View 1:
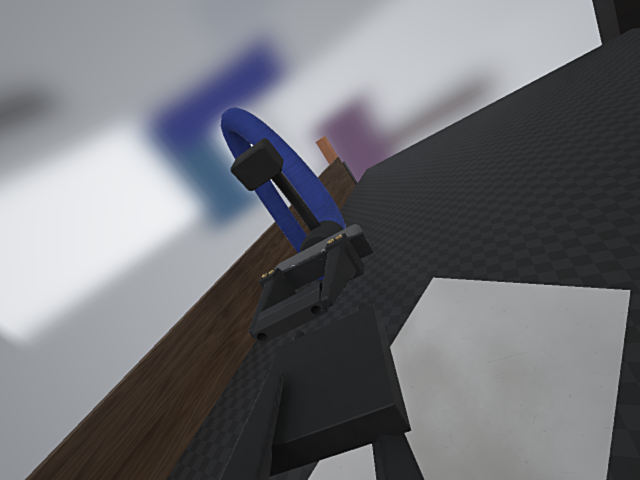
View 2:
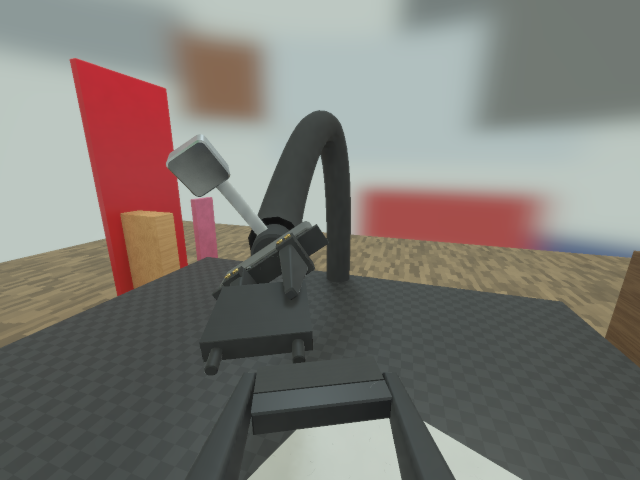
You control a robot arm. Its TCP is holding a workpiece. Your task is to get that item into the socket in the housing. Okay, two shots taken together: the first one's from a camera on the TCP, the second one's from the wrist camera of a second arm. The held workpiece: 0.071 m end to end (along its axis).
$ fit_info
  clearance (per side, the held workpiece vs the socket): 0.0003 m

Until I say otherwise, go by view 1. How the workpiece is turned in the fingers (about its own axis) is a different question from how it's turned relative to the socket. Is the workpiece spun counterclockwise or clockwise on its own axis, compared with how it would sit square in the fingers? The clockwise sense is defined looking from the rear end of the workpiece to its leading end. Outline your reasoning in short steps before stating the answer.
Across its leading end, its midline runs from (295, 336) to (367, 304)
Square in the fingers, that would run from (289, 319) to (371, 323)
So it's rolled about 30° counterclockwise
Answer: counterclockwise
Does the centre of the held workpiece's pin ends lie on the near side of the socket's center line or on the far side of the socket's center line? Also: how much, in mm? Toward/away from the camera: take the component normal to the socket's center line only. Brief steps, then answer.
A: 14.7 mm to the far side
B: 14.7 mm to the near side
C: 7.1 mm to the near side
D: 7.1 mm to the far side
View 1: leading end at (330, 321), socket at (288, 323)
View 2: leading end at (255, 366), socket at (317, 370)
Let g be the gap along the axis, d the offset away from view 1's camera, and s the offset to the right in view 1
s ≈ 25.8 mm
In view 1 it looks -5.8 mm out along the axis: 0.65 g + 0.76 d - 0.08 s = -5.8
In view 2 it looks 7.0 mm out along the axis: 0.67 g - 0.64 d - 0.39 s = 7.0
Solving: g = 11.4 mm, d = -14.7 mm
Answer: B
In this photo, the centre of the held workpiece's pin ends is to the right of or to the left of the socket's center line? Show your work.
Leading end at (330, 321), socket at (288, 323)
Gap along the axis ≈ 11.4 mm
Pushed straight in, it lands at (330, 309)
Its miss has a component of 39.9 px right
Scale that way ≈ 1.55 px/mm
Offset = 39.9 / 1.55 = 25.7 mm
Answer: right
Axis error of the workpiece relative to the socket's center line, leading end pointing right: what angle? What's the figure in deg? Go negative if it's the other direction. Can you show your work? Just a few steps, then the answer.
Leading end at (330, 321)
50 mm back along its center line: (326, 392)
If it were straight, that would be at (331, 398)
The difference has a component of 6.3 px left
At about 2.36 px/mm, that's 6.3 / 2.36 = 2.7 mm
Its rear end leans asin(2.7 / 50) = 3° that way, so its leading end points right
Answer: +3
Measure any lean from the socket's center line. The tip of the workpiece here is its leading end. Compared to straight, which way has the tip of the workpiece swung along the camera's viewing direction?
Away from the camera
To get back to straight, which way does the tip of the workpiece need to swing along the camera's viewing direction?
Toward the camera
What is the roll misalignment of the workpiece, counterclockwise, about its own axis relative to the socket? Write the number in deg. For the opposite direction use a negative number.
-1
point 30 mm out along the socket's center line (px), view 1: (281, 360)
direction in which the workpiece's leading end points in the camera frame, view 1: [0.07, -0.31, 0.95]
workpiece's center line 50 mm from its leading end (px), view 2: (263, 307)
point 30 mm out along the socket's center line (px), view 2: (311, 332)
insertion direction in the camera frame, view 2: [0.12, 0.26, -0.96]
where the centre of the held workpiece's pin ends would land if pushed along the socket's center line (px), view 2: (252, 384)
